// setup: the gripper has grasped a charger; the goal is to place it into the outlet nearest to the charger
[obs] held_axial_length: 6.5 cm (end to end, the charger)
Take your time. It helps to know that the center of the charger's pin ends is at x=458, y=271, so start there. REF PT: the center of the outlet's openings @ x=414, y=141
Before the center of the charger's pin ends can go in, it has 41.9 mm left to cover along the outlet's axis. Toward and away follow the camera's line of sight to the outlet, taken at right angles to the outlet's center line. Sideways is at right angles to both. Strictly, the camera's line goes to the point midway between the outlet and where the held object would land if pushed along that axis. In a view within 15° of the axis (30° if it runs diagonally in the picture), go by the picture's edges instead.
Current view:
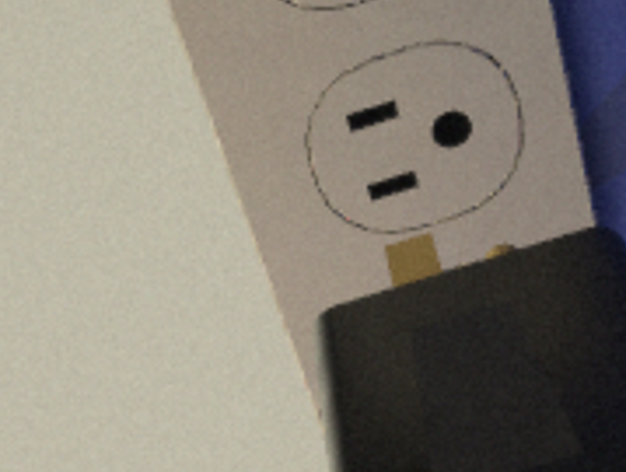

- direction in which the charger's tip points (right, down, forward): [0.04, -0.56, 0.82]
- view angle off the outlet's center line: 26.7 degrees
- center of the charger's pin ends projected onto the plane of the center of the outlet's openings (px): x=416, y=136
